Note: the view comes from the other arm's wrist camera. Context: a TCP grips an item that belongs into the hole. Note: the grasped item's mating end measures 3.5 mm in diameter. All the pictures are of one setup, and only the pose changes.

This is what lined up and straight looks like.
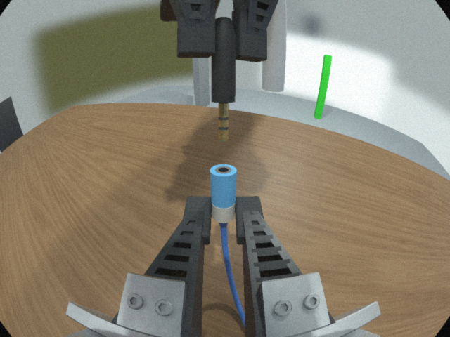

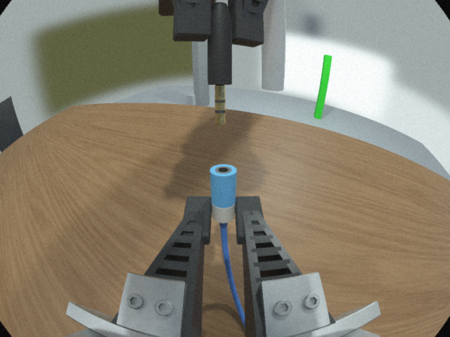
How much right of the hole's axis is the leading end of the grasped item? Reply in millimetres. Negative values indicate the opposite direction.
-1.1
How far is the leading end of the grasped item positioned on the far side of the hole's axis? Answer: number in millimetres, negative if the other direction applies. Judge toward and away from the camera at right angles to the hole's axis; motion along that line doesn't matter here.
-0.9
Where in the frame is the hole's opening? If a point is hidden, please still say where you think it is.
(223, 169)
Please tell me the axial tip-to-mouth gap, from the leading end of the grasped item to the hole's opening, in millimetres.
18.0

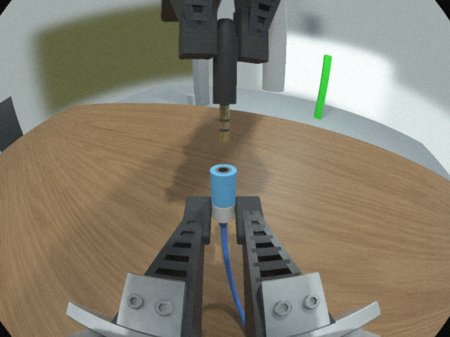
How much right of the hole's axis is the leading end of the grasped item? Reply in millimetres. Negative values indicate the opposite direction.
0.3
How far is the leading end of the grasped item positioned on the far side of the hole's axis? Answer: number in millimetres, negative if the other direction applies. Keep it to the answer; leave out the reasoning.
0.1
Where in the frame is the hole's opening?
(223, 169)
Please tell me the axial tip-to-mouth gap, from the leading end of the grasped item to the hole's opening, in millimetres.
11.4
